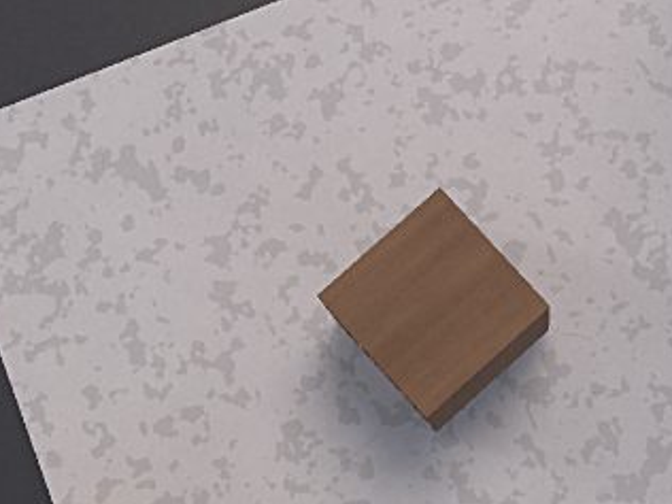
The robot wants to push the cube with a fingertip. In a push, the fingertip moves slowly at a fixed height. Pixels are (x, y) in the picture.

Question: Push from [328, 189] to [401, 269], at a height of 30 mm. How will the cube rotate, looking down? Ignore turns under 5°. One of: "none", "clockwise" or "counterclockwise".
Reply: none
